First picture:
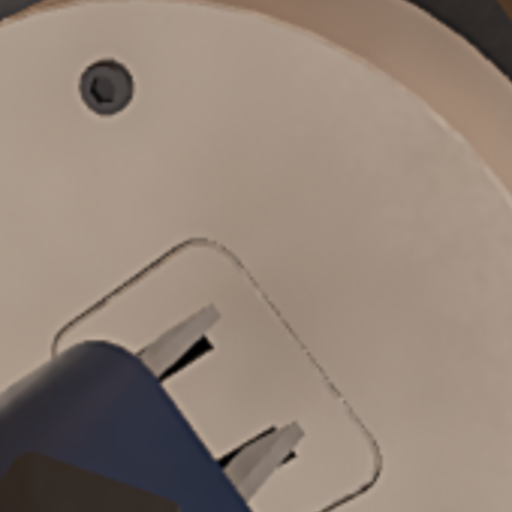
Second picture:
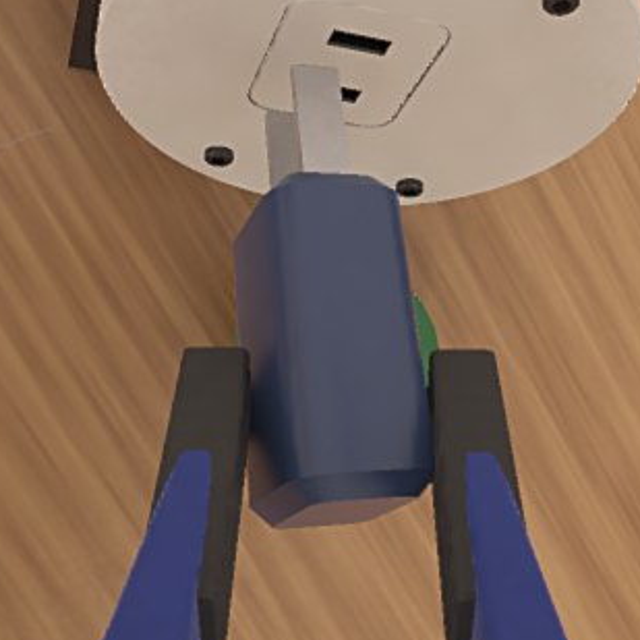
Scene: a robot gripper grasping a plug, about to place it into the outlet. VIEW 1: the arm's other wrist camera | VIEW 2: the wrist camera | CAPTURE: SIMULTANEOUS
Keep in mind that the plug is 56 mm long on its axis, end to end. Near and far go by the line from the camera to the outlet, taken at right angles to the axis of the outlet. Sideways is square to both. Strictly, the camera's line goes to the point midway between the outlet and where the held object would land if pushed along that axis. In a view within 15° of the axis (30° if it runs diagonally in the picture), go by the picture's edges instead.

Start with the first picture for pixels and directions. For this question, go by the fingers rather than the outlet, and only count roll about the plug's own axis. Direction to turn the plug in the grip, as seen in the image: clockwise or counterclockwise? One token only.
counterclockwise
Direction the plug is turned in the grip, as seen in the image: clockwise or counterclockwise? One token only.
clockwise
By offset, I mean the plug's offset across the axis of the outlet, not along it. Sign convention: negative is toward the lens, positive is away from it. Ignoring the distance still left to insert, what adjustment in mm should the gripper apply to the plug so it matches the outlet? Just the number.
6.2
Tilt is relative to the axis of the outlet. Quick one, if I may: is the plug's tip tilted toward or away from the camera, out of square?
Toward
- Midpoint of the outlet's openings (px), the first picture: [210, 407]
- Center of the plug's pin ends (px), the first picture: [235, 381]
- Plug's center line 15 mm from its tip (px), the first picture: [157, 461]
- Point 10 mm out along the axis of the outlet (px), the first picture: [174, 454]
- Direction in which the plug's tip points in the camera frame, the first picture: [0.52, -0.45, 0.73]
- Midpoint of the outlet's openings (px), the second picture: [344, 68]
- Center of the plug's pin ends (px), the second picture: [299, 90]
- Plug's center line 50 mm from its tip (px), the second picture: [337, 459]
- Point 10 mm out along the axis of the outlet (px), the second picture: [344, 129]
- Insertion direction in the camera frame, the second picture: [0.00, -0.87, 0.50]
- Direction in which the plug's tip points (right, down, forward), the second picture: [-0.11, -0.89, 0.44]
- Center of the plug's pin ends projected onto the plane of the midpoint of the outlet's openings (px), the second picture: [300, 66]
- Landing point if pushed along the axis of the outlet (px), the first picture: [248, 363]
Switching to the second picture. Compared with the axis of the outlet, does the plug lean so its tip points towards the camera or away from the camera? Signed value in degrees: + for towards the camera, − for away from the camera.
+3.7
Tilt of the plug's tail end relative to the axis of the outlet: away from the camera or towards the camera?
Away
